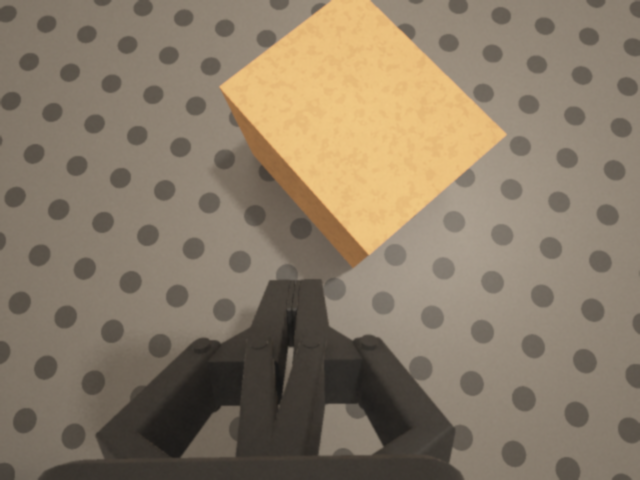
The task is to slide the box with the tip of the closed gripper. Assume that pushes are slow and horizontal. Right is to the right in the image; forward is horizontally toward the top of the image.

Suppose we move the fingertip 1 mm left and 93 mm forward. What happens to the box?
It slides, and turns clockwise by about 30° (seen from above).

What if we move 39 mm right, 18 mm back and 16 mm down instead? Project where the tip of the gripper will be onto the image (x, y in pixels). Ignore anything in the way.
[393, 340]

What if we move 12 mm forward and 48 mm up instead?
[281, 250]
